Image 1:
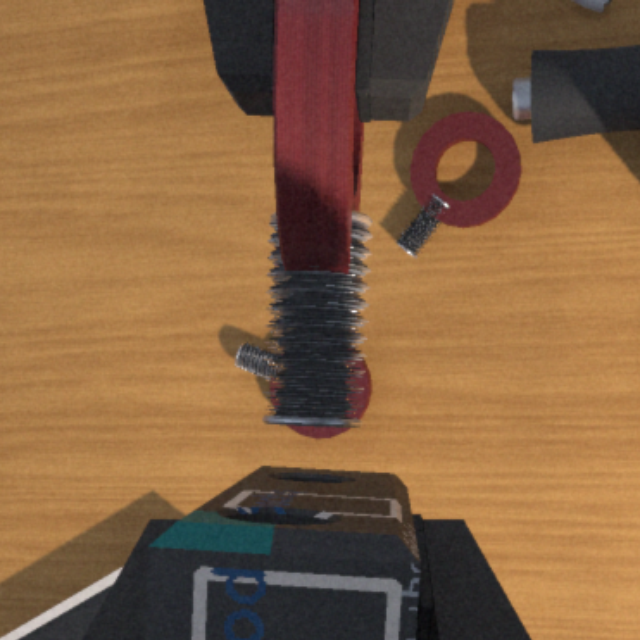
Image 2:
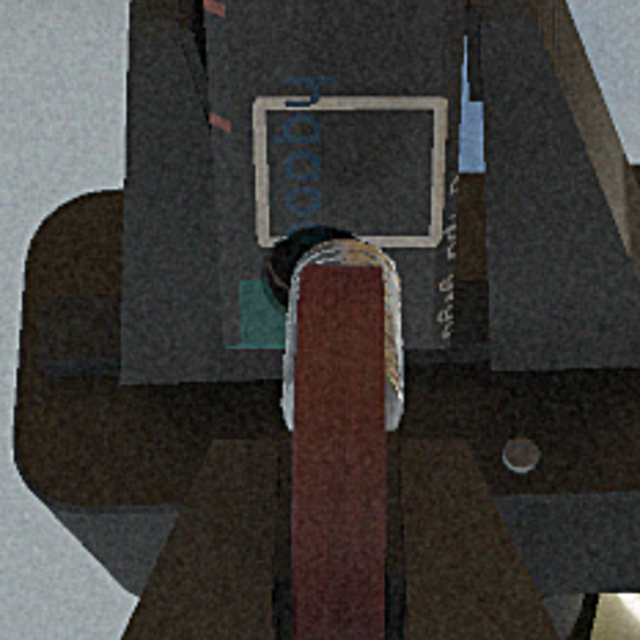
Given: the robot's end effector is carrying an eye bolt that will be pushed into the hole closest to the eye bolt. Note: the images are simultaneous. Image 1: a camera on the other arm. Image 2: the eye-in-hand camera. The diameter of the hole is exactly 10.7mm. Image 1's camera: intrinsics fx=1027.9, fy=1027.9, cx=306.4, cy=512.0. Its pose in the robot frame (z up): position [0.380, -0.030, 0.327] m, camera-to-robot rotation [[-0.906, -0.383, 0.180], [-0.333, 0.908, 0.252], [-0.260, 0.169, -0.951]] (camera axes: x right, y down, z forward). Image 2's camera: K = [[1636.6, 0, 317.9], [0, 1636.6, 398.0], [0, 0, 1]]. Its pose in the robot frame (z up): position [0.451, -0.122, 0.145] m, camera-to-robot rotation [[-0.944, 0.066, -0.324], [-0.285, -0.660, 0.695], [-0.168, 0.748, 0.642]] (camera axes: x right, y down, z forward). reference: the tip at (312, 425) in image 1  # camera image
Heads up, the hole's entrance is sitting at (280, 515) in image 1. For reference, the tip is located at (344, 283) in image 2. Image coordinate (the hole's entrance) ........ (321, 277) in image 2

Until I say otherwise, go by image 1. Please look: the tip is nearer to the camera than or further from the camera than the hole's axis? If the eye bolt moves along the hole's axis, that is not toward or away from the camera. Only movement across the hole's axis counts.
Further
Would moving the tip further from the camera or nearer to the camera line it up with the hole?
Nearer
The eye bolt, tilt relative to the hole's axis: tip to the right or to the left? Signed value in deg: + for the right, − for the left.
0
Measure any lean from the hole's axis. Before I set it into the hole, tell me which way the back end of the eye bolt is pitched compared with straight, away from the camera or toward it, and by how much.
Away from the camera by 2°
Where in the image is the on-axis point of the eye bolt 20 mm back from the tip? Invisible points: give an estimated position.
(321, 212)
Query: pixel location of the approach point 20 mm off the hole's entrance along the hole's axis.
(290, 295)
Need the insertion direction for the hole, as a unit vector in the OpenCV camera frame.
[-0.05, 0.99, 0.13]
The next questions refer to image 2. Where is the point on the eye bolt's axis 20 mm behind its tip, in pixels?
(342, 413)
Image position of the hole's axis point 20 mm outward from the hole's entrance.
(319, 404)
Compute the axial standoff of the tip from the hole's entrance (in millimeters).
8.2
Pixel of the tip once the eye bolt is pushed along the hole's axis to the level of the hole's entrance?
(344, 235)
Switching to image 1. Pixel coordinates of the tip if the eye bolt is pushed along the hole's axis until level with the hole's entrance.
(307, 510)
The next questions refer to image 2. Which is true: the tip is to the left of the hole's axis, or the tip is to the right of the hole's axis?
Right
